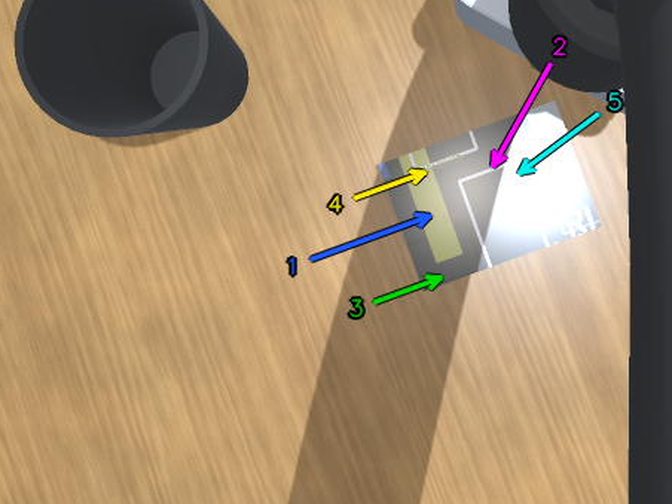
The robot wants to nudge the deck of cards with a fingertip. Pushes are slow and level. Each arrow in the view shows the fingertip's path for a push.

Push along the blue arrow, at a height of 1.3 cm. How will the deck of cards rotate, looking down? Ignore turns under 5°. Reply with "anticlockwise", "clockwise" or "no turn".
no turn
